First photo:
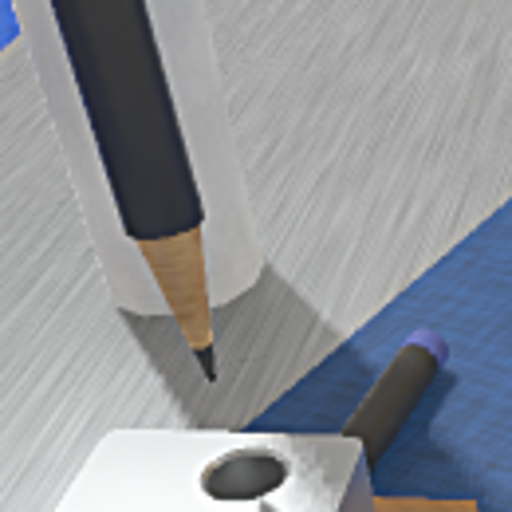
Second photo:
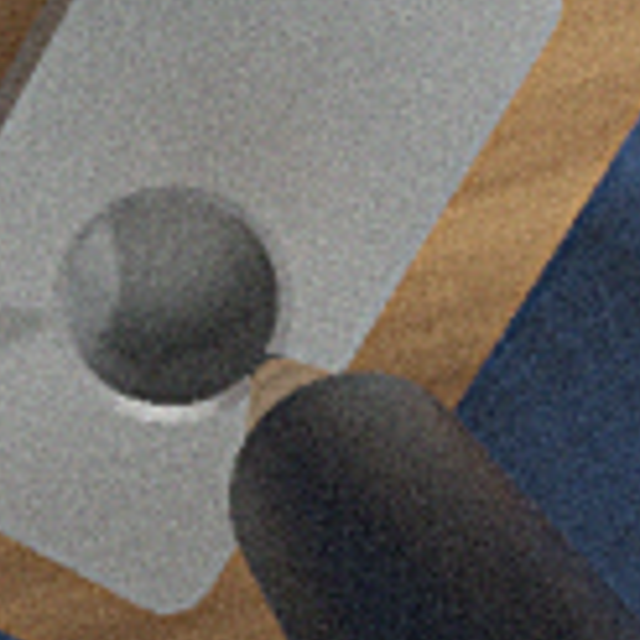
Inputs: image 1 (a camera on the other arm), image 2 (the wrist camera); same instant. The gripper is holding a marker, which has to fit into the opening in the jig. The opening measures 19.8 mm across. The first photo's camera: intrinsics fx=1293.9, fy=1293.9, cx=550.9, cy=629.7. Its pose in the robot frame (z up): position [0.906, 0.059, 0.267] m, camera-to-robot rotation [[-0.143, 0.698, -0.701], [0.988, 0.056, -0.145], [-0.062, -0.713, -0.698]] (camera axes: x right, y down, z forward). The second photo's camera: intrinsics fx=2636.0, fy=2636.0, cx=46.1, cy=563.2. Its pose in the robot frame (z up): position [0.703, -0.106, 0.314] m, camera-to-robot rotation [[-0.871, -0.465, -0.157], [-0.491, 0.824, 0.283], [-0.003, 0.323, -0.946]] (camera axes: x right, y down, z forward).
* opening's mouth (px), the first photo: [244, 474]
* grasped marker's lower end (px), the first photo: [212, 379]
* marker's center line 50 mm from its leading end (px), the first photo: [149, 169]
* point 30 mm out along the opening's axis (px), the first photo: [215, 370]
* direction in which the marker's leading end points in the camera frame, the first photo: [0.10, 0.77, 0.63]
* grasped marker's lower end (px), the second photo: [261, 360]
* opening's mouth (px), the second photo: [172, 306]
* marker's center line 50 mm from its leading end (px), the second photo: [390, 546]
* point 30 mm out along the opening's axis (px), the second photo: [188, 391]
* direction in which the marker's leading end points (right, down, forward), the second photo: [-0.09, -0.31, 0.94]
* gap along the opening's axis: 23.8 mm
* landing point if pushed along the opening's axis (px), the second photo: [242, 295]
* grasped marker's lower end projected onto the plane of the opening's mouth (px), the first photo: [235, 461]
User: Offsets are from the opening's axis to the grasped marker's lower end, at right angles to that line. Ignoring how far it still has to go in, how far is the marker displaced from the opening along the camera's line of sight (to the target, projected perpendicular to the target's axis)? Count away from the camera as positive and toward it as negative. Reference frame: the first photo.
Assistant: +6.3 mm
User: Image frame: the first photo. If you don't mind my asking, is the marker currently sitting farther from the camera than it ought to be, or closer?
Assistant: farther
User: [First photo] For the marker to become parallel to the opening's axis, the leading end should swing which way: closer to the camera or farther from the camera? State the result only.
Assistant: farther
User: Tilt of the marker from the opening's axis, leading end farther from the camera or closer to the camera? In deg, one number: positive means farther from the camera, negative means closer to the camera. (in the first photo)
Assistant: -5
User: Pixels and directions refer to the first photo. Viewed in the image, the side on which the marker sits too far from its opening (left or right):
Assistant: Left
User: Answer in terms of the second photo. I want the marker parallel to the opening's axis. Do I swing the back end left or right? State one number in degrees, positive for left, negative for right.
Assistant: 5
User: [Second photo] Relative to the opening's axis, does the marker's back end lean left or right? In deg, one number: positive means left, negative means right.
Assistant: -5
